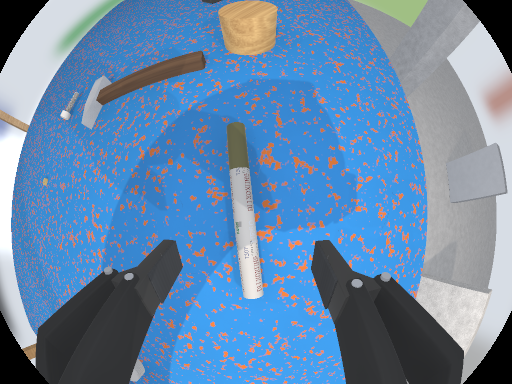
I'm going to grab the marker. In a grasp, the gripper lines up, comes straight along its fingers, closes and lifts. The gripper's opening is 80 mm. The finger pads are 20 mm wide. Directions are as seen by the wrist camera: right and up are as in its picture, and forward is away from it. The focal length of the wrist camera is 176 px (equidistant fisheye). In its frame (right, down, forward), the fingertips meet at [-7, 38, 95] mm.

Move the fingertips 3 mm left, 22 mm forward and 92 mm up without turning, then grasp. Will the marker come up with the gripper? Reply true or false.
false
